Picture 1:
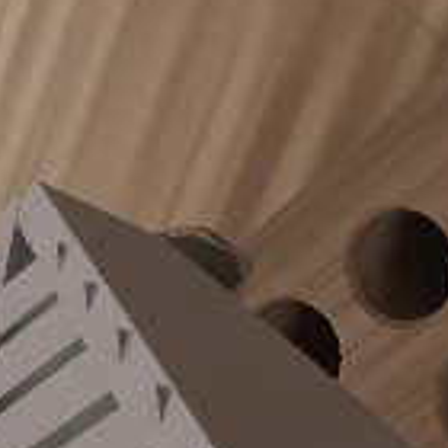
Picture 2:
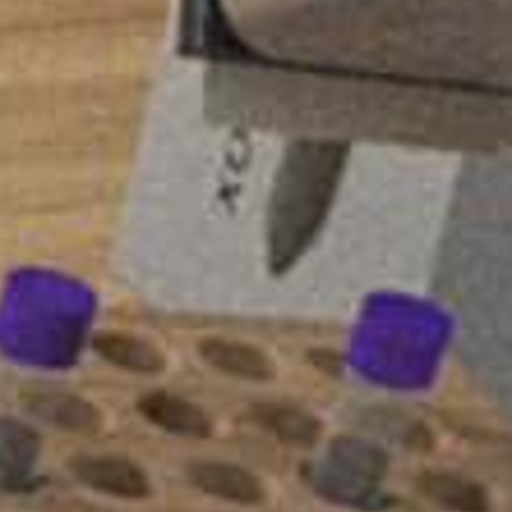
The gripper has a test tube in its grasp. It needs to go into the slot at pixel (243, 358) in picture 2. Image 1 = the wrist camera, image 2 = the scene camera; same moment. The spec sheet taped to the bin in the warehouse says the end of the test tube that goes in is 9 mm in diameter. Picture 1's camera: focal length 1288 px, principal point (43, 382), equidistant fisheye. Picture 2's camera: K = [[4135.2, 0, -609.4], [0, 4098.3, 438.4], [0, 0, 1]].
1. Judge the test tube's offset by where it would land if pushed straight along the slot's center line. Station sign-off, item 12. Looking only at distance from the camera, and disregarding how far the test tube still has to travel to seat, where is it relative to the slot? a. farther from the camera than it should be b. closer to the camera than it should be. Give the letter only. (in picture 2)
a

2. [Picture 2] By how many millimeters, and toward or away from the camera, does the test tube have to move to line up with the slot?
10 mm toward the camera.

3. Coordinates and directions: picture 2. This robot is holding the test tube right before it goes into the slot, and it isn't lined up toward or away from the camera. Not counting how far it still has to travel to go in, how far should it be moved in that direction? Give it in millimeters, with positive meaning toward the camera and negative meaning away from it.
+10 mm
